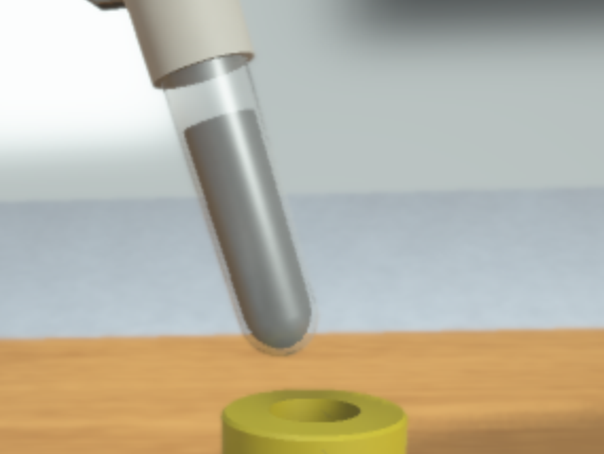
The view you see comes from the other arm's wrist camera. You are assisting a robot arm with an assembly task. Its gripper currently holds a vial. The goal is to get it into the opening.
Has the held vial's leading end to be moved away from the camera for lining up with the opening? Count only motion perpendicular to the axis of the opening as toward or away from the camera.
No
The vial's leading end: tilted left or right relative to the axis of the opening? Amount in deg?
17° right
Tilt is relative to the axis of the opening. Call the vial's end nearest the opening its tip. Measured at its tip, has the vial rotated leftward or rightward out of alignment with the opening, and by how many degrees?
Rightward, 17°
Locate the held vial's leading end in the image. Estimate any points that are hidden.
(290, 353)
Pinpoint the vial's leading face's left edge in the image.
(272, 358)
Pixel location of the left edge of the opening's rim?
(268, 409)
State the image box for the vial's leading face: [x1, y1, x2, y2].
[273, 347, 307, 359]
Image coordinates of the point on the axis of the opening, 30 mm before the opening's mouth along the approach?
(320, 83)
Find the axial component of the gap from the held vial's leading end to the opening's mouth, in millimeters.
5
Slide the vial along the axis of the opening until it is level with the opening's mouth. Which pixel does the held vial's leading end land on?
(290, 397)
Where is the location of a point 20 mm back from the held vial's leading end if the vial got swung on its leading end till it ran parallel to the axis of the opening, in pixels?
(291, 150)
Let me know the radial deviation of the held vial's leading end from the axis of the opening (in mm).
6
